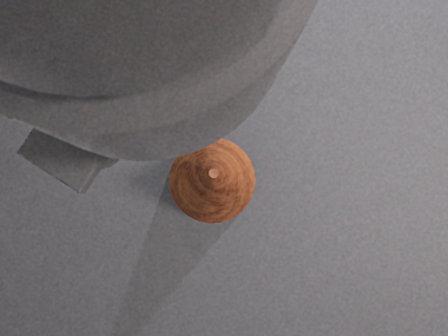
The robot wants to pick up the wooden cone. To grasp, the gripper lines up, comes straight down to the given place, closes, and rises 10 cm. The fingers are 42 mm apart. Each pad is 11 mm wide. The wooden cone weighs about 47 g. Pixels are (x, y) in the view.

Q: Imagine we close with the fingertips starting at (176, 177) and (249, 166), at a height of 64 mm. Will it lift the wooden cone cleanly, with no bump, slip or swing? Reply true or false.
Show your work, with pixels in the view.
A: Way in: clear.
The fingers overlap it by 8 mm from their tips.
Width at the pads: 10 mm
Once gripped, the pads press on it about 20° from head-on.
Weight: about 47 g
Center of mass: (212, 178), 0 mm horizontally from the middle of where it's gripped
The pads can hold that.
Answer: true
